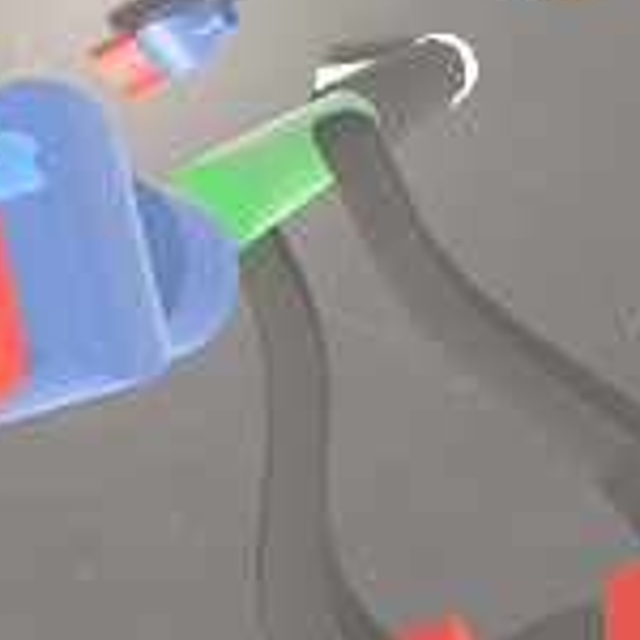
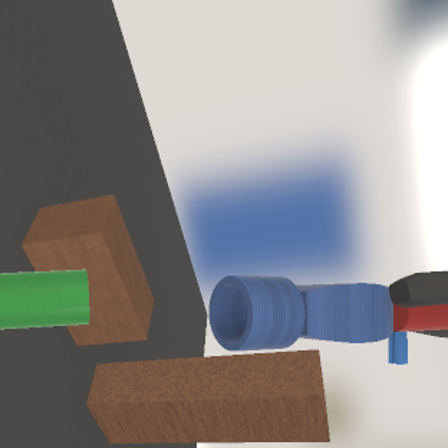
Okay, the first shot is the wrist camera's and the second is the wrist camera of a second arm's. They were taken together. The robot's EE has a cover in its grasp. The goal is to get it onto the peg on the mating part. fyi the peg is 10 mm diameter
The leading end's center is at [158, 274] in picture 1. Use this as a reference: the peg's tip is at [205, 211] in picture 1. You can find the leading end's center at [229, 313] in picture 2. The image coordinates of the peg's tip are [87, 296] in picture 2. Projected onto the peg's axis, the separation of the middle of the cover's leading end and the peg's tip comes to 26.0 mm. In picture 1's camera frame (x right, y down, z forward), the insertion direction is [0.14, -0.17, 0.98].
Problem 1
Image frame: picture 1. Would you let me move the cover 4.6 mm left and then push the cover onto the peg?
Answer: No. Swing the cover's back end 3 deg right and 17 deg down in the image, pivoting on its leading end. Then make that move, and push it straight on.
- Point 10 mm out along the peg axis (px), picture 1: [171, 232]
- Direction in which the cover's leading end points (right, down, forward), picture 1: [0.17, 0.13, 0.98]
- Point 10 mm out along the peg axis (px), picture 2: [141, 294]
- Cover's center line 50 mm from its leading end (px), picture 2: [413, 309]
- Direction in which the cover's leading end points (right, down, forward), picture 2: [-0.91, -0.01, -0.41]
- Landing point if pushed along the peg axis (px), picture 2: [88, 321]
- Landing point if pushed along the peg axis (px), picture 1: [251, 212]
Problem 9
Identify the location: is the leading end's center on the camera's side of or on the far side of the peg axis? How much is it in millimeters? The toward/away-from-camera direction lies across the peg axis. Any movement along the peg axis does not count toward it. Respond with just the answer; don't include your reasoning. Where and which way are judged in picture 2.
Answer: Camera's side, 1.3 mm
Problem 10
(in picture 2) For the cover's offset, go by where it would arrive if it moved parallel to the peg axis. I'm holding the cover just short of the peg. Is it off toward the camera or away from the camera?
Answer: It's off toward the camera.
